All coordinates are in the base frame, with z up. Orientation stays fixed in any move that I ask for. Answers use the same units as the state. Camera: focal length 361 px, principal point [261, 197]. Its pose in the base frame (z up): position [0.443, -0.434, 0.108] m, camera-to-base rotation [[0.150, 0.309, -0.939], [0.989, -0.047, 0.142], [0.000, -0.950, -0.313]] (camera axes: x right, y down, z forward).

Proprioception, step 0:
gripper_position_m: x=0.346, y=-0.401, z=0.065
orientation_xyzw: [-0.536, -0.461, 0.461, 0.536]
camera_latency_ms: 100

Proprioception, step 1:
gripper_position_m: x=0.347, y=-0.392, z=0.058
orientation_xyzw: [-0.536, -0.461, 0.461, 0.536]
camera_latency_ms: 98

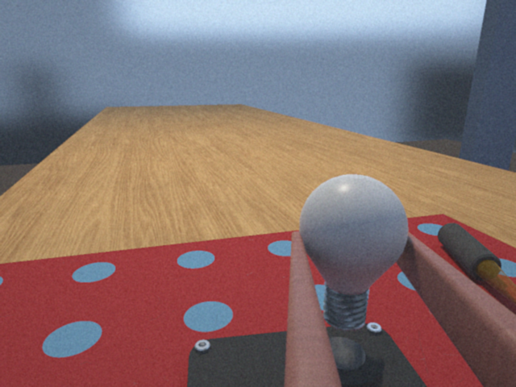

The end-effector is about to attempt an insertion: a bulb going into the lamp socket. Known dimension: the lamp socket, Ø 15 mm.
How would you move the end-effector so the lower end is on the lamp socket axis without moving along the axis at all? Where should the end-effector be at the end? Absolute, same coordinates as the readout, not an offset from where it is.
x=0.349, y=-0.392, z=0.058
